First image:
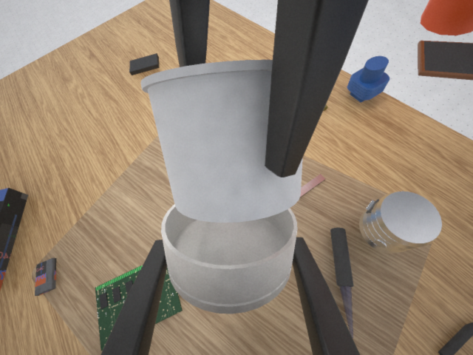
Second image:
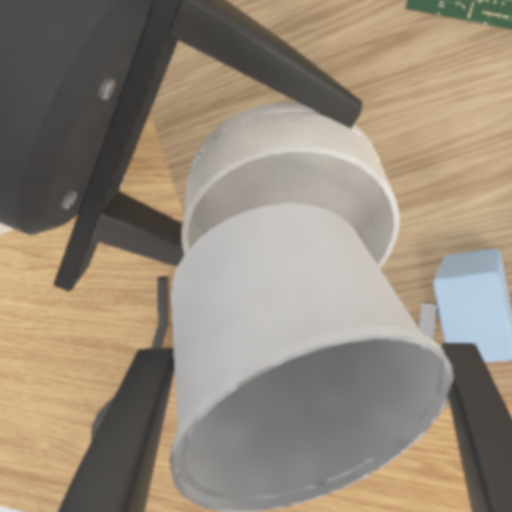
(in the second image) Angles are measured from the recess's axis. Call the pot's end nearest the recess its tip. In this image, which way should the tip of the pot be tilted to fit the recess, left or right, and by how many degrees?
Right, 10 degrees
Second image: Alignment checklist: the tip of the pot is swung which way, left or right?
left
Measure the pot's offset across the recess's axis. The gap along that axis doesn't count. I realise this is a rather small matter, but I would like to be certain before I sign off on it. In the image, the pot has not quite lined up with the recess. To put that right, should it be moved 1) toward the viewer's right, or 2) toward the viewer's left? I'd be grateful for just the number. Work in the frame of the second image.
1
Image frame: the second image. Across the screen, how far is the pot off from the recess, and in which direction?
7 mm to the left
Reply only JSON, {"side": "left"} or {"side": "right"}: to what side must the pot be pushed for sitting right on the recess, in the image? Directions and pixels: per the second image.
{"side": "right"}
